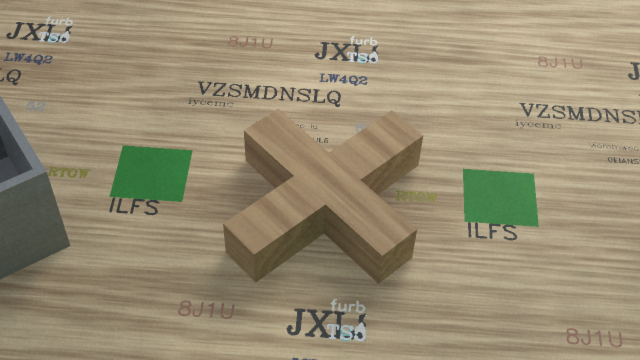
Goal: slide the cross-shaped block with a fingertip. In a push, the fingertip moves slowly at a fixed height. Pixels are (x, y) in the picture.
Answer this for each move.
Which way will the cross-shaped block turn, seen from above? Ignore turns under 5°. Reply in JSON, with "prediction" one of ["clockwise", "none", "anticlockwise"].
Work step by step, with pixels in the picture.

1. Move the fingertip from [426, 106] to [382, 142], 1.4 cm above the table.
Center of mass: [326, 192]
The line of the push goes through the center of mass.
That leaves almost no lever to turn it.
Answer: {"prediction": "none"}
